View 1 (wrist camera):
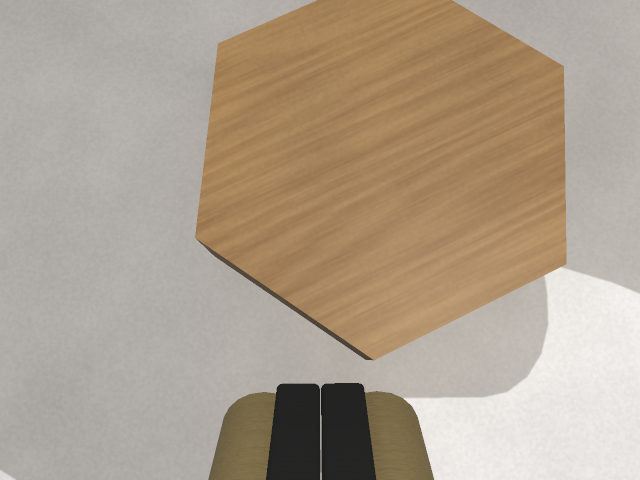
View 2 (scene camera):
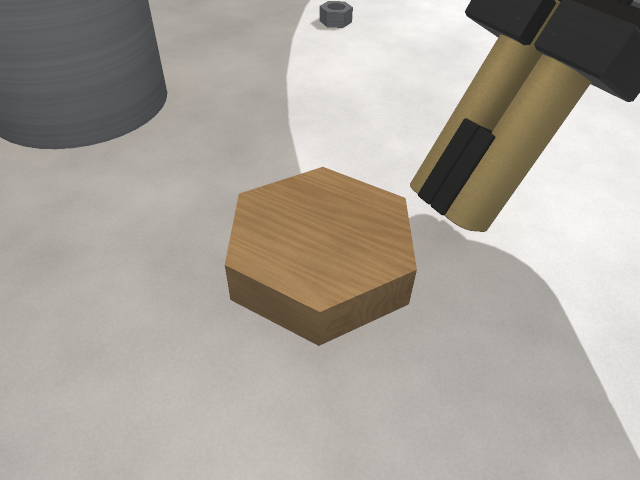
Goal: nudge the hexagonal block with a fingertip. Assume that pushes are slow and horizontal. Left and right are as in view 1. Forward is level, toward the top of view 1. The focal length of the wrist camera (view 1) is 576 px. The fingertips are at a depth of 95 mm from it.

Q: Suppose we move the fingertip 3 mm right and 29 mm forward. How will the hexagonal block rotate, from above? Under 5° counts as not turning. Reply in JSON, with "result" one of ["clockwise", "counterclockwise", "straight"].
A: {"result": "straight"}
